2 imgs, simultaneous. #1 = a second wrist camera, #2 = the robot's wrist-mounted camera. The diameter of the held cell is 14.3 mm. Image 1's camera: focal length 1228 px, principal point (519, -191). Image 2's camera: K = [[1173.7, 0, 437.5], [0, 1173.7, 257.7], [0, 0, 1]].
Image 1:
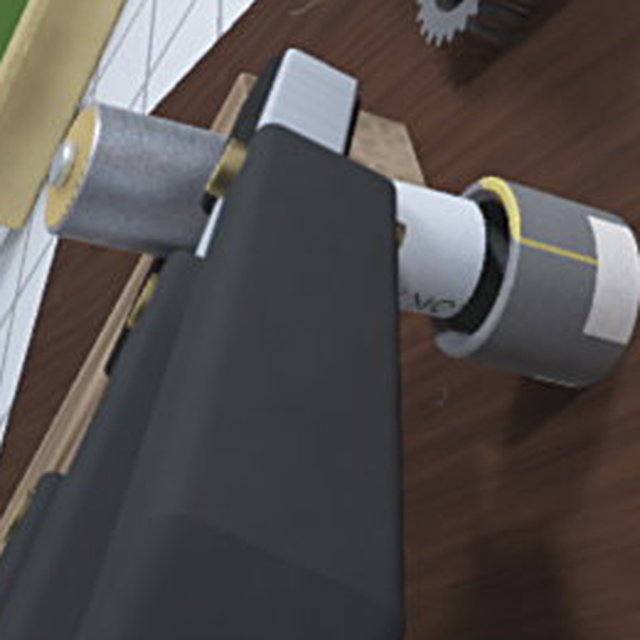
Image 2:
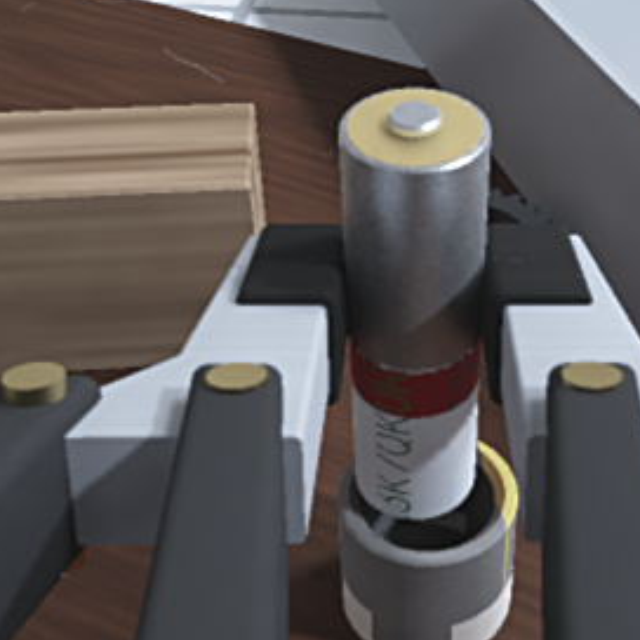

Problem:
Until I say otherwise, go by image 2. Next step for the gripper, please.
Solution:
Swing the held cell's rear end 3 deg away from the camera, pivoting on its leading end. Shift the held cell 1.5 mm right and 2.4 mm toward the camera. Then push it straight in.
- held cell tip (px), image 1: (456, 258)
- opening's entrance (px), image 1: (469, 263)
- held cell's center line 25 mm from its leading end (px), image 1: (277, 215)
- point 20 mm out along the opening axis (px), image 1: (325, 224)
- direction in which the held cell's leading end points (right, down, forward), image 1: [0.82, 0.36, 0.45]
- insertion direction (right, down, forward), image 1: [0.83, 0.38, 0.40]
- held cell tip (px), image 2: (415, 473)
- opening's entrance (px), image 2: (427, 490)
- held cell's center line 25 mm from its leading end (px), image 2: (414, 321)
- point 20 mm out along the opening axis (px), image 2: (428, 366)
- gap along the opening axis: 0.5 mm
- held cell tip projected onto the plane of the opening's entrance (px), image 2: (415, 476)
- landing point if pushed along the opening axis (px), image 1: (459, 258)
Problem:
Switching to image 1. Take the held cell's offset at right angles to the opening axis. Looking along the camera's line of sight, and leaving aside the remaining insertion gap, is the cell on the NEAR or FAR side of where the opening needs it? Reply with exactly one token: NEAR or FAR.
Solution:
FAR
